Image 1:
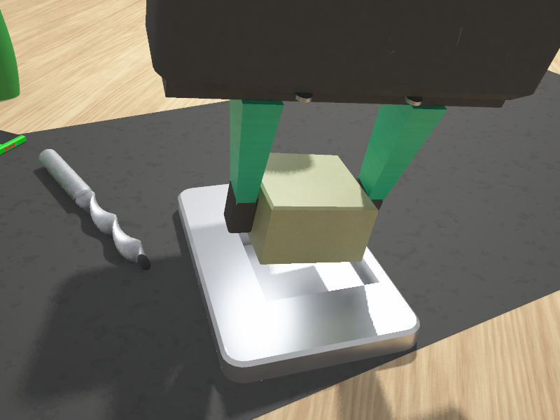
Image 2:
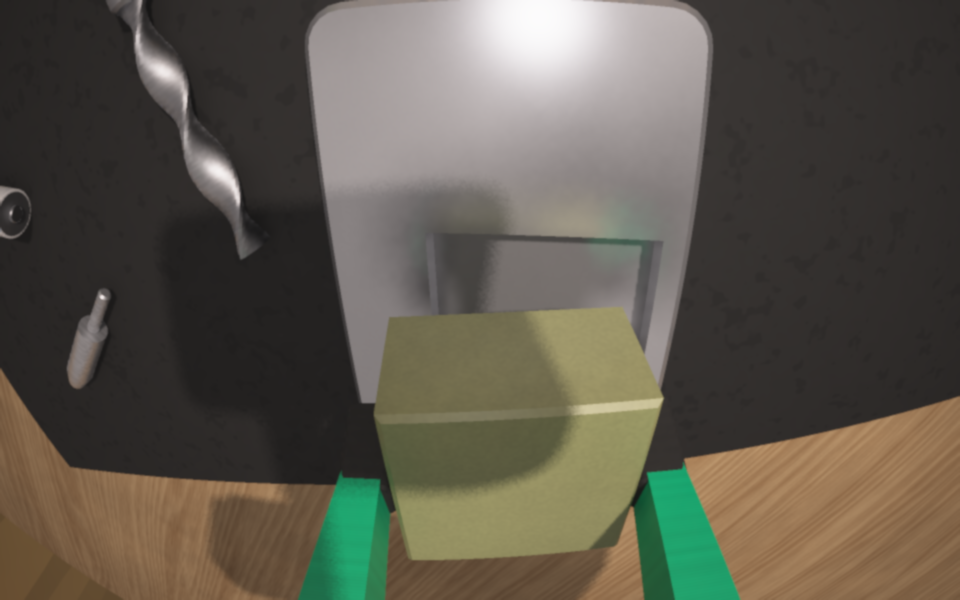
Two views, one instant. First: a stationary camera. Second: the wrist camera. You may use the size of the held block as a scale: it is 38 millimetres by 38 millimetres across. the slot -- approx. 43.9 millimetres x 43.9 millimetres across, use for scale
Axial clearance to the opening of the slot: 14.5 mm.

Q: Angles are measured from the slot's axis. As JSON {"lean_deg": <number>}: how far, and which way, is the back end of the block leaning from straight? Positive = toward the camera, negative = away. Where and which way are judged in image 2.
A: {"lean_deg": -2}
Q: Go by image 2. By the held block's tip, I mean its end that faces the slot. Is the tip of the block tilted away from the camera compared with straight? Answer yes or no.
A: no
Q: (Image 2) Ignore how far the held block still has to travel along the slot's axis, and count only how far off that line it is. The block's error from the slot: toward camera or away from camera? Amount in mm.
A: Away from camera, 3.5 mm.
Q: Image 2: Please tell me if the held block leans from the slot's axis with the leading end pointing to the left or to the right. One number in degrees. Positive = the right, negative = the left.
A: -9
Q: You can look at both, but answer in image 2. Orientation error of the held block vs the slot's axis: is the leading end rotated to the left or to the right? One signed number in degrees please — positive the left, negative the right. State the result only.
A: 9
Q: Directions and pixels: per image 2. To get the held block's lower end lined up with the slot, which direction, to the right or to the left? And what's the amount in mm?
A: Right, 5.8 mm
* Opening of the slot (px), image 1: [305, 256]
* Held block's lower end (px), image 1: [295, 232]
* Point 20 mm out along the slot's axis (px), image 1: [308, 213]
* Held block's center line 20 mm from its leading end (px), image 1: [306, 186]
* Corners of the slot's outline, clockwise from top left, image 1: [238, 233], [337, 219], [379, 282], [266, 301]
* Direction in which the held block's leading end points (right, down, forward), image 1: [-0.19, 0.83, 0.52]
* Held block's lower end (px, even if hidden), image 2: [506, 394]
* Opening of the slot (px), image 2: [540, 336]
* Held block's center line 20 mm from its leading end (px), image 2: [516, 481]
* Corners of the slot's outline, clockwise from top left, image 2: [425, 232], [663, 240], [631, 418], [439, 409]
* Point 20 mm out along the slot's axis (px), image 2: [538, 402]
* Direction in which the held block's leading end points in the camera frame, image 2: [-0.04, -0.54, 0.84]
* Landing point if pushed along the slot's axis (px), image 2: [510, 348]
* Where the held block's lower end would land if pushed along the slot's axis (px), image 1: [293, 263]
